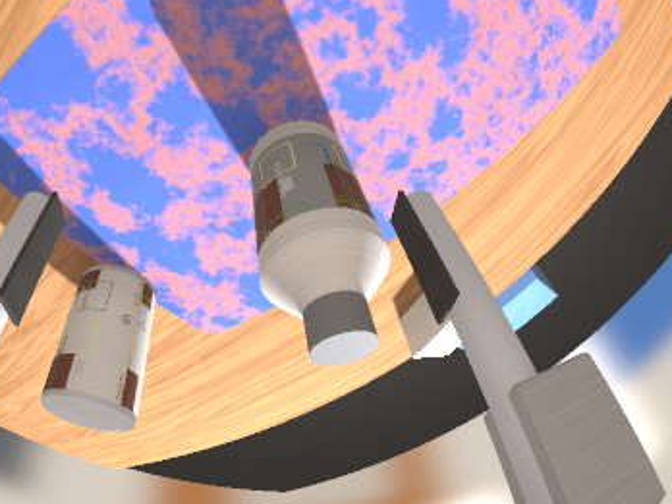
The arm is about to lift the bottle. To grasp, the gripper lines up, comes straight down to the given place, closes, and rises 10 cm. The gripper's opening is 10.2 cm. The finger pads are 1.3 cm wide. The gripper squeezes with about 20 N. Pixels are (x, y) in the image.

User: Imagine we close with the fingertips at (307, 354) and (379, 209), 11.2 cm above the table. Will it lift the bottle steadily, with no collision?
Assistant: Yes.
